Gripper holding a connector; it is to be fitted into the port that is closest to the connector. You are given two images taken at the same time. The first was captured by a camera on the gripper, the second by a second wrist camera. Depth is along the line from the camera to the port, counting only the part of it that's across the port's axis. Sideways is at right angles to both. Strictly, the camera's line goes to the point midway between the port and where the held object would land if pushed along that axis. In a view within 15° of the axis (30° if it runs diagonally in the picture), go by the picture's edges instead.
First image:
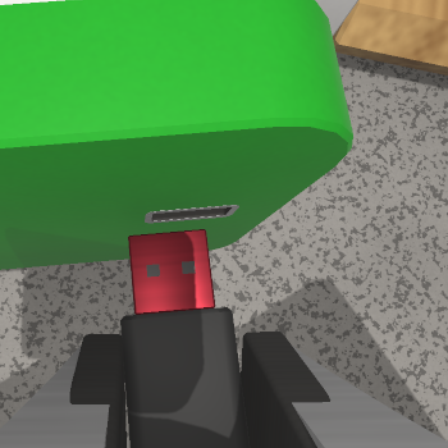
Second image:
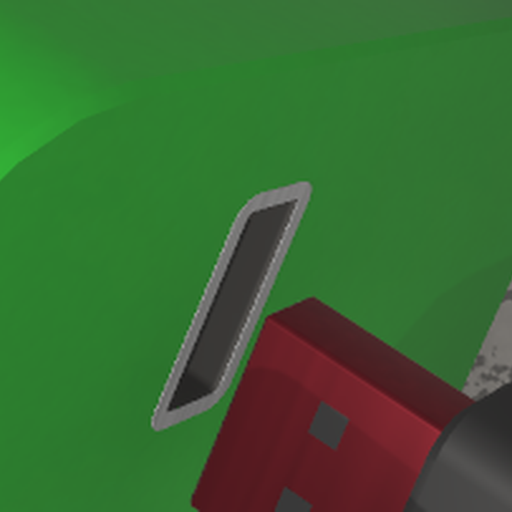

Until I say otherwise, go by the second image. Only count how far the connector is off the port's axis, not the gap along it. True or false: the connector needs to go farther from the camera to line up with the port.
False
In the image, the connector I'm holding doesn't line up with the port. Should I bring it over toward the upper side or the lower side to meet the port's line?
upper
